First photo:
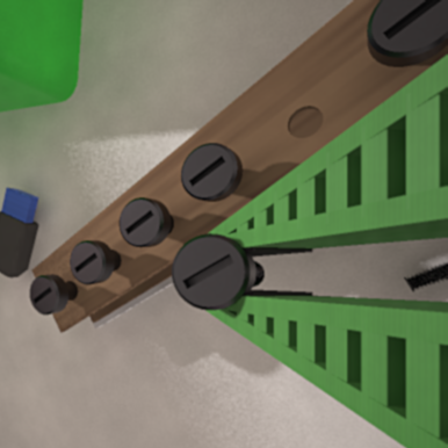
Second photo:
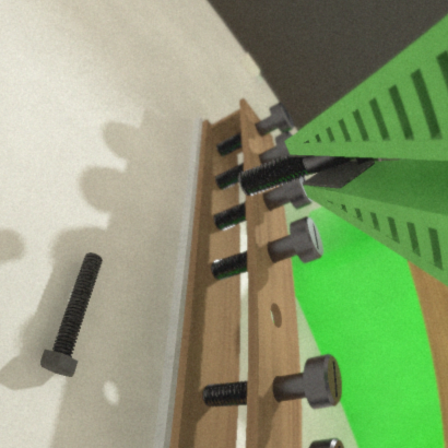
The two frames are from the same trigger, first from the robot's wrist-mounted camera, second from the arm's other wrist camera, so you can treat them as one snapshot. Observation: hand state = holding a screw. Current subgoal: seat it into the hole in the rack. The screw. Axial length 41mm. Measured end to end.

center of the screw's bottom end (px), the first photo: (250, 274)
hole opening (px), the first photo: (304, 122)
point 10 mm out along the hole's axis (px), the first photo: (299, 112)
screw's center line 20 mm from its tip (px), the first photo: (233, 273)
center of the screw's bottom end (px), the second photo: (244, 184)
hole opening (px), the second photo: (276, 315)
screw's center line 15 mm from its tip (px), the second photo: (289, 168)
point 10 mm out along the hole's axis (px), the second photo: (305, 307)
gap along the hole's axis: 6.0 mm
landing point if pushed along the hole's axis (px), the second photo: (228, 191)
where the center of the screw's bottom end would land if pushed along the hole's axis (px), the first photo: (255, 272)
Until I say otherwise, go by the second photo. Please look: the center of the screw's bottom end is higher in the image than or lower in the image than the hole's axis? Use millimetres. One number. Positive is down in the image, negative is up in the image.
-41.9
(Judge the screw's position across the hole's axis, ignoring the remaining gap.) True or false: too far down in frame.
False
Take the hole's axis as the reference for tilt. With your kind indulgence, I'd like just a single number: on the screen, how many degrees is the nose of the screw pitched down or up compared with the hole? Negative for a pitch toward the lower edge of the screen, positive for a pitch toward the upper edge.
+5°
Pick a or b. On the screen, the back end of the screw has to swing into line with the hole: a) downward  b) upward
b
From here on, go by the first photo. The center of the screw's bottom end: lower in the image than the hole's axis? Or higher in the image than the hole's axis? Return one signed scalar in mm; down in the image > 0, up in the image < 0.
40.9
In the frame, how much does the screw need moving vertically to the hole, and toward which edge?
40.9 mm, toward the top edge
